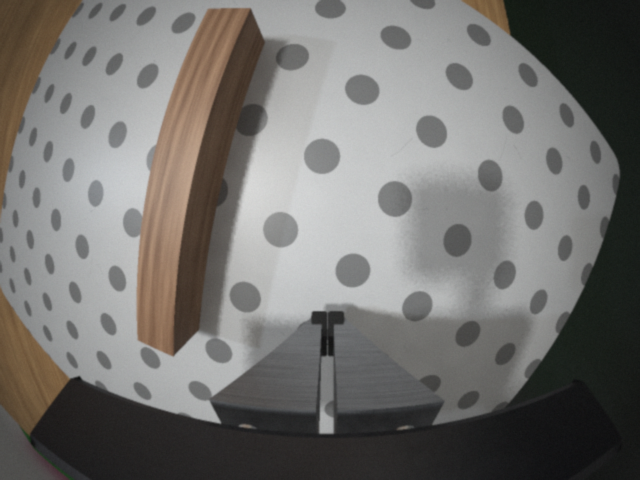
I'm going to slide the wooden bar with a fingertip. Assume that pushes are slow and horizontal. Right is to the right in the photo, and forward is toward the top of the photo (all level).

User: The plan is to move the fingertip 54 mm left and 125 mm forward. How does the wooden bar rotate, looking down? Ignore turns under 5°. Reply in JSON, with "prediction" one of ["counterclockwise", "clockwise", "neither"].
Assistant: {"prediction": "counterclockwise"}
